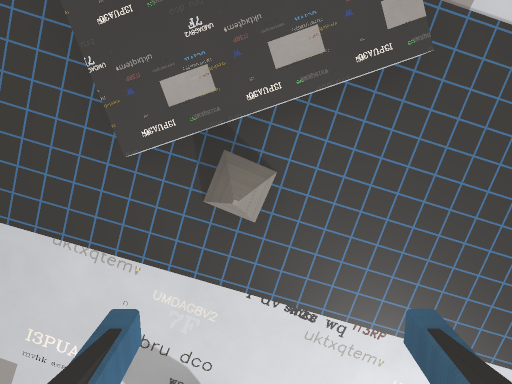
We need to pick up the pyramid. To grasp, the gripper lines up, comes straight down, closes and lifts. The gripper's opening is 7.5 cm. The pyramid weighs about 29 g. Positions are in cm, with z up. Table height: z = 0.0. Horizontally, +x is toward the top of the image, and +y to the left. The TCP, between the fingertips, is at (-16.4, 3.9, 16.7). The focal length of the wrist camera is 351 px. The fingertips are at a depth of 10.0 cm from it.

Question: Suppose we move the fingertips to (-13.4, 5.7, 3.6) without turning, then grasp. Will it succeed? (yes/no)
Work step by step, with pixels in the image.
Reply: Open fingertips: (177, 165) and (295, 165)
Their height above the table: 3.6 cm
Way in: clear.
Between the pads: nothing. They close 0.7 cm to the side of it.
Answer: no

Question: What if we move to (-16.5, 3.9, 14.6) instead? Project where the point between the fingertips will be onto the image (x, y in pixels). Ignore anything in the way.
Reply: (269, 293)

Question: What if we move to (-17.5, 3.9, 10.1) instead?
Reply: (266, 266)
